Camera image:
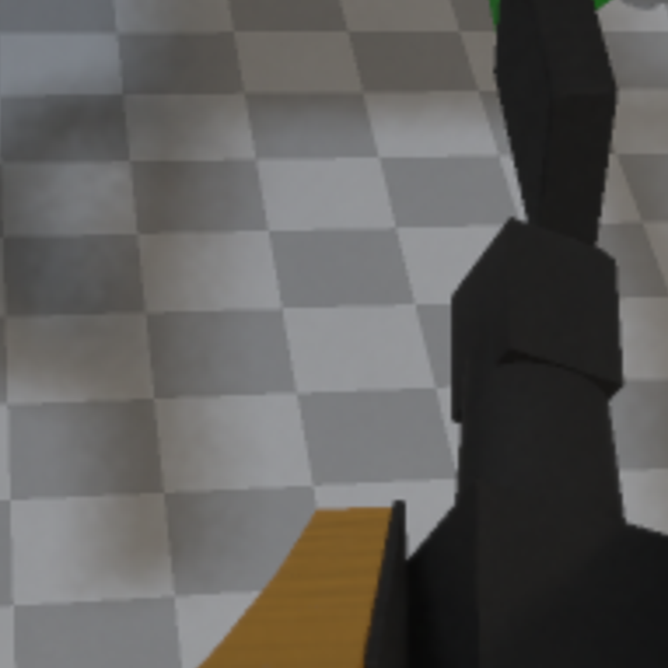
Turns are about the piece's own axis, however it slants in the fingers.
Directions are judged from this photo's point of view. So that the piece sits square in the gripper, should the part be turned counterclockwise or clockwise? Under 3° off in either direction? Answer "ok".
counterclockwise

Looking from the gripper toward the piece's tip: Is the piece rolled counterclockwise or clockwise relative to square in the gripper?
clockwise
